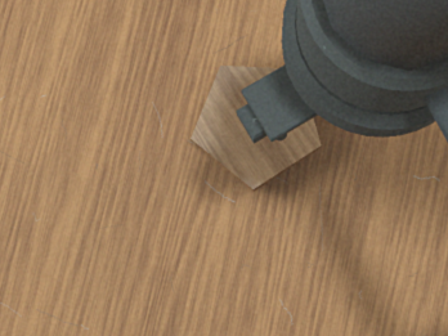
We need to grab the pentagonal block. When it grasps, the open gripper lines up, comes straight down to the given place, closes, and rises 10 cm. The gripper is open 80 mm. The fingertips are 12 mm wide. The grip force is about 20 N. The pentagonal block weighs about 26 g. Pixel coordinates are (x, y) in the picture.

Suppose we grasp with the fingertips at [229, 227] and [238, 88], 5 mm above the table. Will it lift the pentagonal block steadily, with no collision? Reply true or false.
false
